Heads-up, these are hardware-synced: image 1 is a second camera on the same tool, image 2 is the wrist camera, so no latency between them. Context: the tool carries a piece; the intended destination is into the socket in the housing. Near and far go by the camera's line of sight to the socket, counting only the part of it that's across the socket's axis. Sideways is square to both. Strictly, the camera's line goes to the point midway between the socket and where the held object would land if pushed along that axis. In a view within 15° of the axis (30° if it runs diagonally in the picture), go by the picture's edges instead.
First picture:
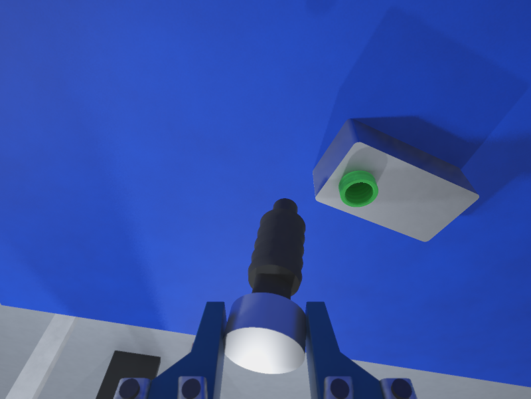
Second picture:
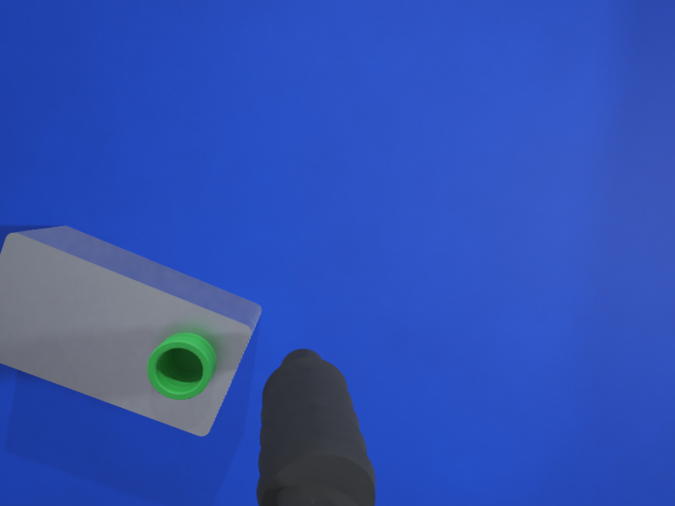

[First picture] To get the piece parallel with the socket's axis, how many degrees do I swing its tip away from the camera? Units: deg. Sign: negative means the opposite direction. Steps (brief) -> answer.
Tip at x=285, y=207
50 mm back along its center line: x=272, y=292
If it were straight, that would be at x=285, y=299
The difference has a component of 7.9 px nearer to the camera
At about 1.63 px/mm, that's 7.9 / 1.63 = 4.8 mm
Its tail end leans asin(4.8 / 50) = 6° that way, so its tip points further from the camera
=> -6
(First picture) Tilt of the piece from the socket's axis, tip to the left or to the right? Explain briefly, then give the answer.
Tip at x=285, y=207
50 mm back along its center line: x=272, y=292
If it were straight, that would be at x=285, y=299
The difference has a component of 11.2 px to the left
At about 2.73 px/mm, that's 11.2 / 2.73 = 4.1 mm
Its tail end leans asin(4.1 / 50) = 5° that way, so its tip points to the right
=> right
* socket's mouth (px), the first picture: x=359, y=193
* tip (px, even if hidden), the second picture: x=302, y=367
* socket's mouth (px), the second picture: x=178, y=371
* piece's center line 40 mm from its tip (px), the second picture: x=316, y=478
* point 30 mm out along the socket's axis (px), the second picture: x=131, y=431
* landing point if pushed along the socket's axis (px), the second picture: x=303, y=356
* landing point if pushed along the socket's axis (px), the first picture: x=285, y=197
